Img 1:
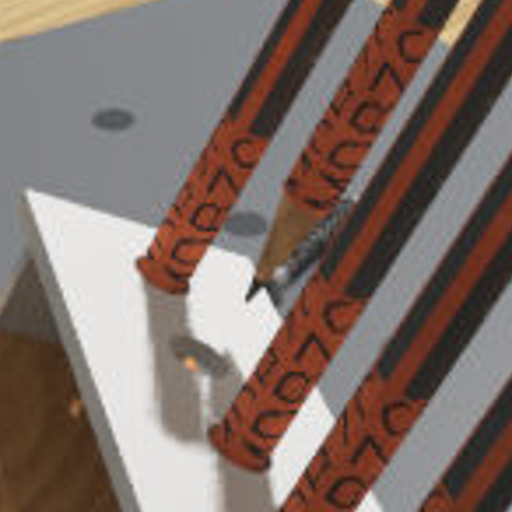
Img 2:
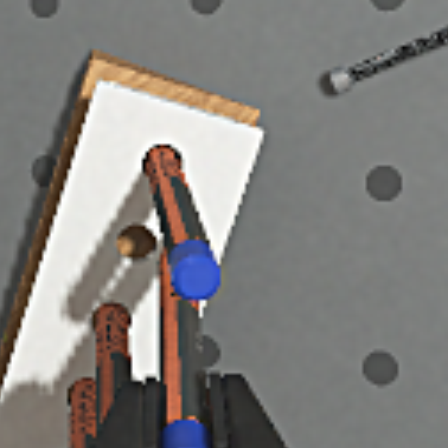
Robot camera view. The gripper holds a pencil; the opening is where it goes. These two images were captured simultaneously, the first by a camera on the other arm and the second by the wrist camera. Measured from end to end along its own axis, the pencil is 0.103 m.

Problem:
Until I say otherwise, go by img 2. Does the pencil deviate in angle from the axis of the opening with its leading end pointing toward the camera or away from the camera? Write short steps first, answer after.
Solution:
Leading end at (174, 232)
50 mm back along its center line: (178, 320)
If it were straight, that would be at (195, 310)
The difference has a component of 6.9 px away from the camera
At about 5.22 px/mm, that's 6.9 / 5.22 = 1.3 mm
Its tail end leans asin(1.3 / 50) = 1° that way, so its leading end points toward the camera
Final answer: Toward

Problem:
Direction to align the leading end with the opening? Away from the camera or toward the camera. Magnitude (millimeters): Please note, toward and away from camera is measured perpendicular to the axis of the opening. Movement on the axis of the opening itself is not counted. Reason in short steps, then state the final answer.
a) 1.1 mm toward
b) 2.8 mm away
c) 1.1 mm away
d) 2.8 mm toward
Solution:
Img 2: leading end at (174, 232), opening at (136, 243)
Img 1: leading end at (246, 301), opening at (198, 356)
Let g be the gap along the axis, d the offset away from img 2's camera, and s the offset to the right in img 2
s ≈ 8.8 mm
In img 2 it looks -1.3 mm out along the axis: 0.29 g + 0.95 d - 0.06 s = -1.3
In img 1 it looks 9.9 mm out along the axis: 0.9 g - 0.21 d + 0.38 s = 9.9
Solving: g = 6.6 mm, d = -2.8 mm
Final answer: b

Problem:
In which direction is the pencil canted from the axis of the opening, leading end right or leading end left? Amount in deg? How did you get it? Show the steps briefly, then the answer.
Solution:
Leading end at (174, 232)
50 mm back along its center line: (178, 320)
If it were straight, that would be at (195, 310)
The difference has a component of 17.8 px left
At about 5.6 px/mm, that's 17.8 / 5.6 = 3.2 mm
Its tail end leans asin(3.2 / 50) = 4° that way, so its leading end points right
Final answer: Right, 4 degrees

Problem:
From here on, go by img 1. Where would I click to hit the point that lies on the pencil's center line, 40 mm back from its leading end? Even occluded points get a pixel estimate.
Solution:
(386, 64)

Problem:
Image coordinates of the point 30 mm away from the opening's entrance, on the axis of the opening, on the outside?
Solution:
(305, 176)

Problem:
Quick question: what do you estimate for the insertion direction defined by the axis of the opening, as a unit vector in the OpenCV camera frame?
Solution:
[-0.45, 0.80, 0.41]

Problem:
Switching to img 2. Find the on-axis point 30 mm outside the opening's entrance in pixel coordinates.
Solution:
(142, 286)

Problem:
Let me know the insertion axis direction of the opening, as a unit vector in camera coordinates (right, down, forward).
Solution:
[-0.09, -0.23, 0.97]

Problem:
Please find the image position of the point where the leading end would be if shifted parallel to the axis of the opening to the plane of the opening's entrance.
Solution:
(172, 224)

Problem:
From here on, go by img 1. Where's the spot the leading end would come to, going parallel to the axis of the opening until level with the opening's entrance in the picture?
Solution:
(224, 338)

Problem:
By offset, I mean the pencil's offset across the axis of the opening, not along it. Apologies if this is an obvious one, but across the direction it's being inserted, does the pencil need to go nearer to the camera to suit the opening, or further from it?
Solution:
nearer

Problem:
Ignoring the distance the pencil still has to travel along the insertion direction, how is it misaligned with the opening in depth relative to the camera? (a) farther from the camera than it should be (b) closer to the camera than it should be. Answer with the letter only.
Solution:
a

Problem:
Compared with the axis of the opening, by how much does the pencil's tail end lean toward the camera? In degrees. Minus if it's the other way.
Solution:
4

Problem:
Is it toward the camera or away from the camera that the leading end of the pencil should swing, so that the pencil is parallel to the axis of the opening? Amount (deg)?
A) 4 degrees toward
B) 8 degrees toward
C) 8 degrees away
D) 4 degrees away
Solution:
A
